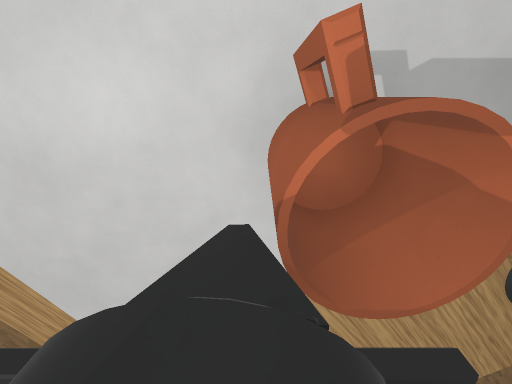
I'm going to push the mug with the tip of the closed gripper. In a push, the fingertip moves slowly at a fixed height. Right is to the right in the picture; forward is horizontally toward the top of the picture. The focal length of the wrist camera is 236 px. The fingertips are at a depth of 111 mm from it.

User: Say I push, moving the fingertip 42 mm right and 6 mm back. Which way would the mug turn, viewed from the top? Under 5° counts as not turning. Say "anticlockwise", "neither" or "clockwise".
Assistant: anticlockwise

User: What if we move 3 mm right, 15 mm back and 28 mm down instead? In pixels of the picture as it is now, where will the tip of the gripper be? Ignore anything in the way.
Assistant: [249, 227]

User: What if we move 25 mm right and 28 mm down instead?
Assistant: [285, 205]
